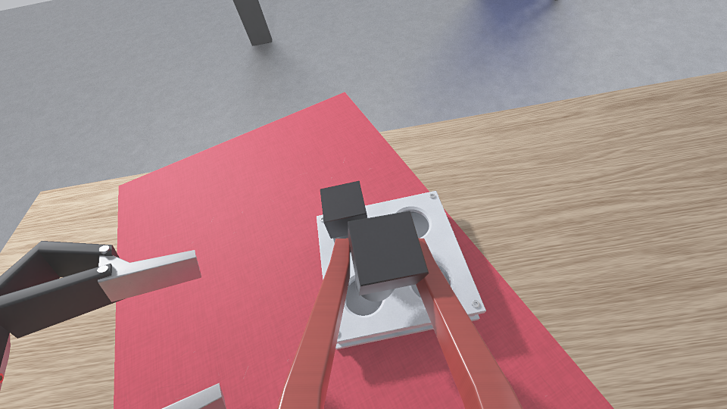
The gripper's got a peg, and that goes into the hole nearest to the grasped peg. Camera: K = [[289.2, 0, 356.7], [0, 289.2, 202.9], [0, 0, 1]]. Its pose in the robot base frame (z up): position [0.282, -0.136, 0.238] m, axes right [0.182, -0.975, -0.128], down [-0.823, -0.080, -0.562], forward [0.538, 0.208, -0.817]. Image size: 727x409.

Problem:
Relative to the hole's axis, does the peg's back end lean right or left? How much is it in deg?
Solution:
right, 6 deg
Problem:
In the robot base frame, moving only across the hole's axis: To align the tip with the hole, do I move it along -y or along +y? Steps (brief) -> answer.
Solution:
Move right ≈ -10.5 mm, along [0.43, -0.90, 0.00]
Move farther from the camera ≈ 2.5 mm, along [0.90, 0.43, 0.00]
y: -10.5 × -0.9 + 2.5 × 0.43 = 10.5 mm
Answer: +y
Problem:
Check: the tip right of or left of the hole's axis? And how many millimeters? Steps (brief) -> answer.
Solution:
Tip at (375, 280), hole at (363, 294)
Gap along the axis ≈ 27.1 mm
Pushed straight in, it lands at (377, 293)
Its miss has a component of 14.3 px right
Scale that way ≈ 1.37 px/mm
Offset = 14.3 / 1.37 = 10.4 mm
Answer: right, 10.4 mm
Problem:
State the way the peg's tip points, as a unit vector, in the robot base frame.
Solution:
[0.11, 0.16, -0.98]
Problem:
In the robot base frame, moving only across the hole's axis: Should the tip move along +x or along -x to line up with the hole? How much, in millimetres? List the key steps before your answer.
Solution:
Move right ≈ -10.5 mm, along [0.43, -0.90, 0.00]
Move farther from the camera ≈ 2.5 mm, along [0.90, 0.43, 0.00]
x: -10.5 × 0.43 + 2.5 × 0.9 = -2.3 mm
Answer: -x, 2.3 mm
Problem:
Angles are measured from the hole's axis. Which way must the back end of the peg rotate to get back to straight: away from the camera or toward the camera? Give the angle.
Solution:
Away from the camera, 10°
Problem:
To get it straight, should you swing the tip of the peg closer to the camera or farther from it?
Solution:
closer
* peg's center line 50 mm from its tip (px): (382, 259)
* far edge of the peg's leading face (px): (369, 261)
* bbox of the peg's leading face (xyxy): [355, 261, 394, 301]
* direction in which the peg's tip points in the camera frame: [-0.02, 0.45, 0.89]
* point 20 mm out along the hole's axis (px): (360, 285)
